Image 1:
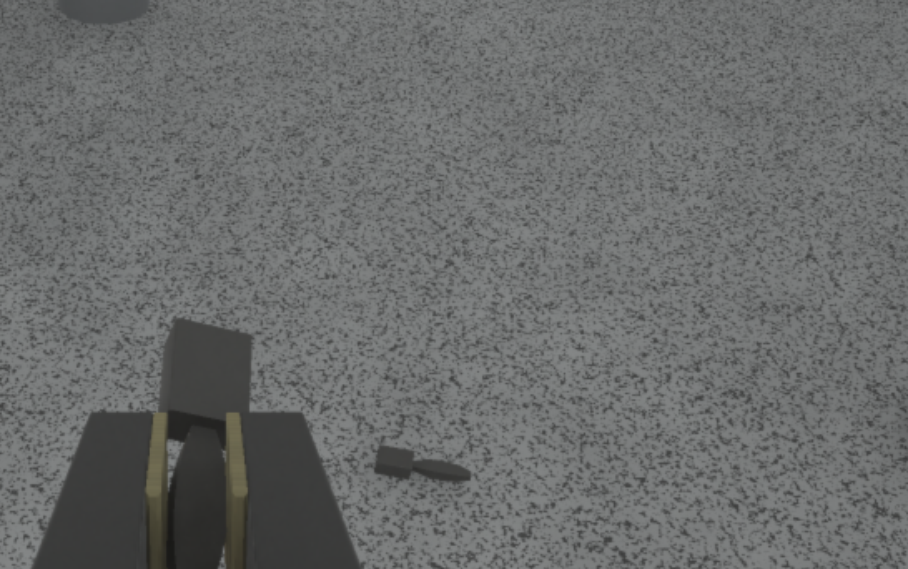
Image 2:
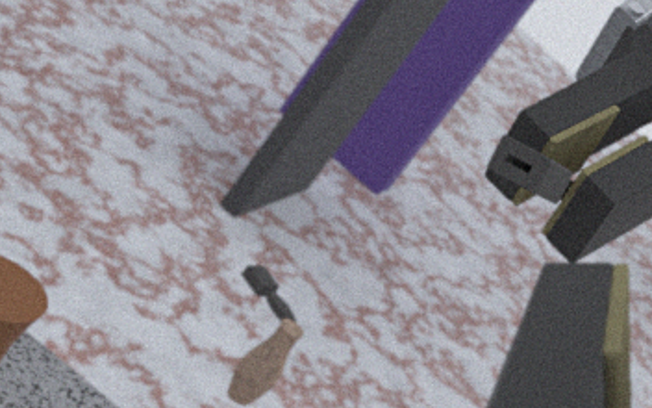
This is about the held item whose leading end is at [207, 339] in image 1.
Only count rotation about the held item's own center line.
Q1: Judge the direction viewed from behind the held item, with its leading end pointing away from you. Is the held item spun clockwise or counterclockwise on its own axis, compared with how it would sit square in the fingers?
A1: Clockwise

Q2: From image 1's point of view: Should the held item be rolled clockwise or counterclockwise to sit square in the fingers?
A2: Counterclockwise

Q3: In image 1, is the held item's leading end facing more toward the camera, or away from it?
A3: Away

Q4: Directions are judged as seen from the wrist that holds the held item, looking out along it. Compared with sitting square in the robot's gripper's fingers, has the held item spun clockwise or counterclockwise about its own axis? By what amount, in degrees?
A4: Clockwise, 16°
